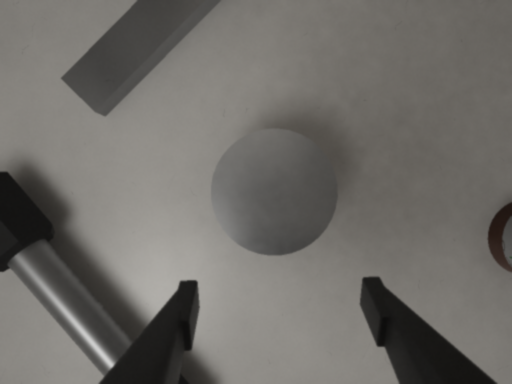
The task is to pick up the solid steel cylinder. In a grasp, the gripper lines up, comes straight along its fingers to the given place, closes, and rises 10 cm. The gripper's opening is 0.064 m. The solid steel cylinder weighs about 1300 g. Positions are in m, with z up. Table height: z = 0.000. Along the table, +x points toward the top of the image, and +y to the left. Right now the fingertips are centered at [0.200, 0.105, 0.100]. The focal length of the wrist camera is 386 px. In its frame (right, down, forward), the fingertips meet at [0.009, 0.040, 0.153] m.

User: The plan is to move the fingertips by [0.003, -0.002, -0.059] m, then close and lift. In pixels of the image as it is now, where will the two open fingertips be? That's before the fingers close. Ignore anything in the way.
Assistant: [217, 256] and [334, 254]

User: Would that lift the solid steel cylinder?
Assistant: No.
